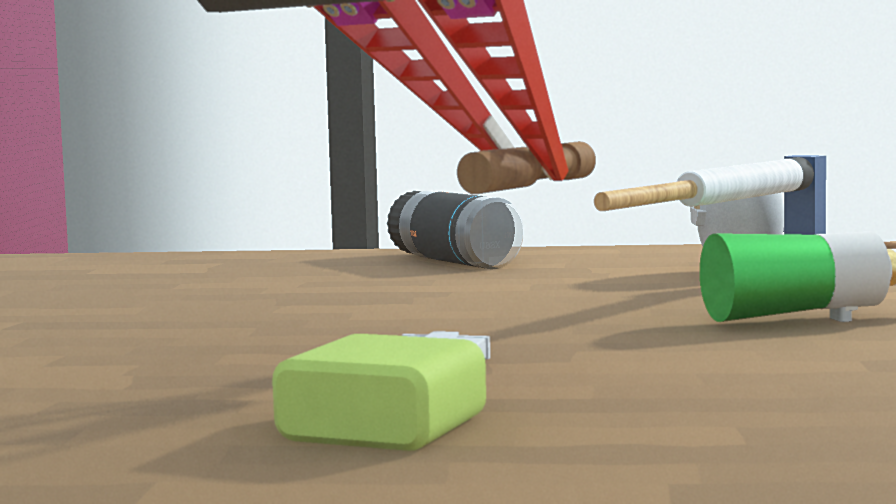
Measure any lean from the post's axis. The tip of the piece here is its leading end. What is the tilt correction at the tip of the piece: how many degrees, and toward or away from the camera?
7° toward the camera

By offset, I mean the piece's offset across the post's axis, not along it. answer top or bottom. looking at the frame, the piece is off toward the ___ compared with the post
top

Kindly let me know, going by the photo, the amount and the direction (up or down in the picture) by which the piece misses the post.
Up, 16 mm

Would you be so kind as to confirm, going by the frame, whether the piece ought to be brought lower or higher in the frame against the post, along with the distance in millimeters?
Lower, 16 mm

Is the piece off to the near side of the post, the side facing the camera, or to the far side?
near

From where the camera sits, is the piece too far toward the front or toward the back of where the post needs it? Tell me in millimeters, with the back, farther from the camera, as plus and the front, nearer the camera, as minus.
-2 mm
